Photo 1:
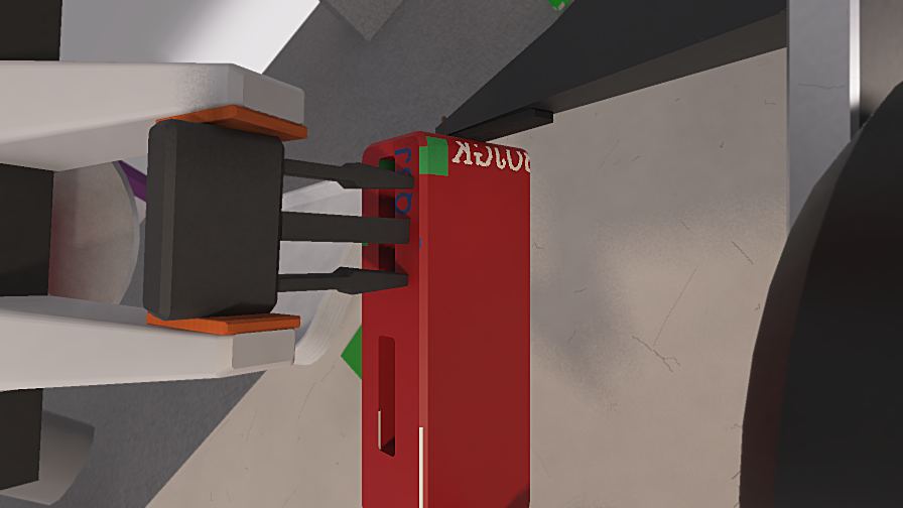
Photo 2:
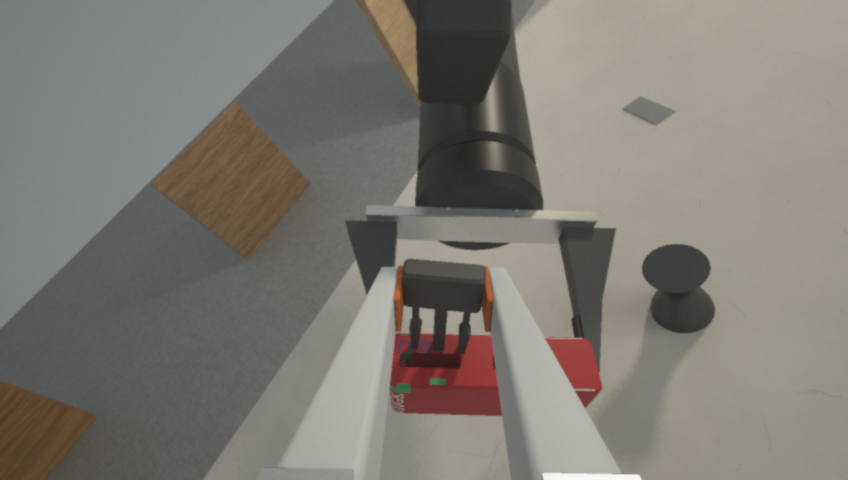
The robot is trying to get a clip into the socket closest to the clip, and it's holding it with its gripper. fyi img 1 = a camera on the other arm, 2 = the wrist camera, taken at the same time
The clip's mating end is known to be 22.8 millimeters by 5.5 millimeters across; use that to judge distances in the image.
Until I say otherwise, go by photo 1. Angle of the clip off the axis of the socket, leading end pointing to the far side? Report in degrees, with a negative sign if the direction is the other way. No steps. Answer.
6

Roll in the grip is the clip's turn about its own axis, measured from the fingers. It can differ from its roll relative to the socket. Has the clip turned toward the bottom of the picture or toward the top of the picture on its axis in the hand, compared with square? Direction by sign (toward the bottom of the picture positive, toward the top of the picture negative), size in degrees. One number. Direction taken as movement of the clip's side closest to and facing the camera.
5

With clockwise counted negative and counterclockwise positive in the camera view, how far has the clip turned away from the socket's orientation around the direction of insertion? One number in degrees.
-5°

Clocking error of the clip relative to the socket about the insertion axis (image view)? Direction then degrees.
CW 5 deg

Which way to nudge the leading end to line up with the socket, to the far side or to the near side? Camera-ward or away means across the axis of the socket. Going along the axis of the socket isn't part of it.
Far side

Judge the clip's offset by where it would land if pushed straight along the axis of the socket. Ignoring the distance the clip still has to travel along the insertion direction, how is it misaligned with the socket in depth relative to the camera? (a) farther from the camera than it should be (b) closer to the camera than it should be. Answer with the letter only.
b

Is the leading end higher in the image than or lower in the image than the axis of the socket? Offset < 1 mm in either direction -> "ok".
Lower
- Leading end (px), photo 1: (401, 230)
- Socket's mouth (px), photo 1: (386, 215)
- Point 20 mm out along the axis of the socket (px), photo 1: (290, 210)
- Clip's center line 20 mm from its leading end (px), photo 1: (309, 226)
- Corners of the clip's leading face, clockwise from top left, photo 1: (395, 176), (414, 176), (407, 286), (388, 282)
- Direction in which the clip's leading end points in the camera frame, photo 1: [0.69, 0.01, 0.72]
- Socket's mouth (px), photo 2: (430, 360)
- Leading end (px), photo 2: (438, 345)
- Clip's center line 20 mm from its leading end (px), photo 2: (441, 314)
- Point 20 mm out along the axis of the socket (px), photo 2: (431, 335)
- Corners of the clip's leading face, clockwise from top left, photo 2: (413, 336), (465, 341), (464, 354), (411, 348)
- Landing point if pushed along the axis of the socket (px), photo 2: (438, 346)
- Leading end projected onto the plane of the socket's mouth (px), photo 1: (404, 231)
